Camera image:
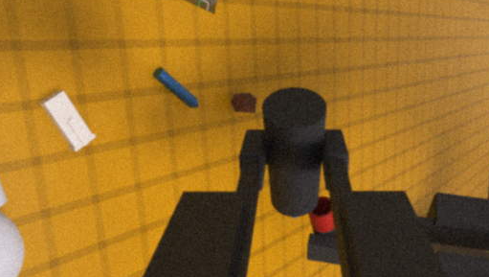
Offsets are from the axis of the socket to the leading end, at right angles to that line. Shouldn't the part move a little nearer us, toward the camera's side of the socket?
No
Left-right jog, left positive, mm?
-10.8 mm
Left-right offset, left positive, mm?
10.8 mm
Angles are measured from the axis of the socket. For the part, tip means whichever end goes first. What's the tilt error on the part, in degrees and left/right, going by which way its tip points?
10.7° left
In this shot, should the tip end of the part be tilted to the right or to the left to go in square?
It should be tilted to the right.
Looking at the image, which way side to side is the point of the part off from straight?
Left
